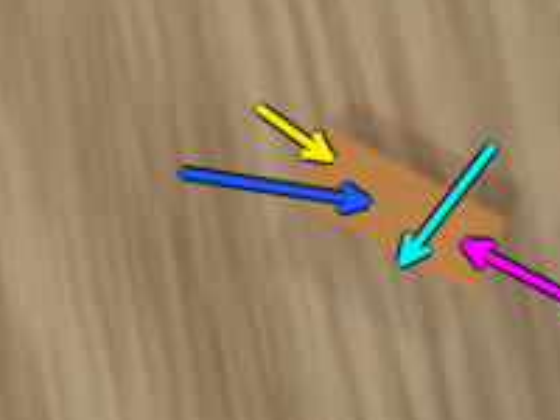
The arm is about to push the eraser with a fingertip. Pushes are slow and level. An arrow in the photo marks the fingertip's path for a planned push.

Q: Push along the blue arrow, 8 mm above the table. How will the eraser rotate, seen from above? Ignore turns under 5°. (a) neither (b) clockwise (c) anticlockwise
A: a
